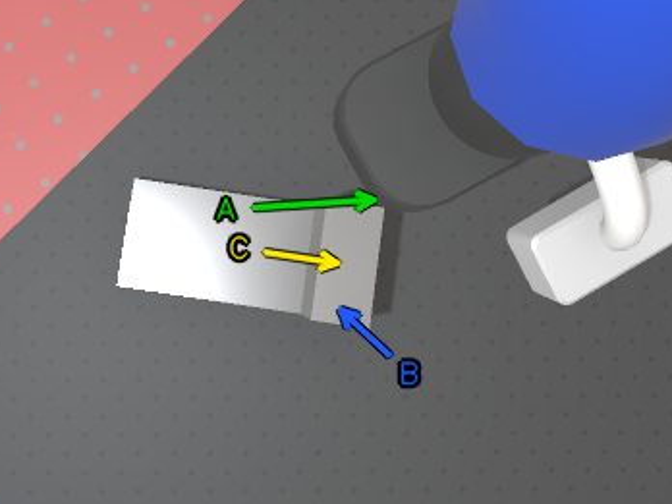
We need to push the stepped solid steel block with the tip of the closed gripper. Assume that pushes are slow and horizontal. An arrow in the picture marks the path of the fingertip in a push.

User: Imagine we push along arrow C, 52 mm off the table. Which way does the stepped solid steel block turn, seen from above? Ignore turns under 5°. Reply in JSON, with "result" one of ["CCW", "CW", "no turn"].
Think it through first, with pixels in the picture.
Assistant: The push goes from (265, 252) to (336, 263).
In the picture, it goes mostly right.
The center of mass is at (282, 255). Projected to the push's height, it's at (286, 254).
The push's line passes through the center of mass.
Pushing right, through the center of mass, slides it with almost no turn.
Answer: {"result": "no turn"}
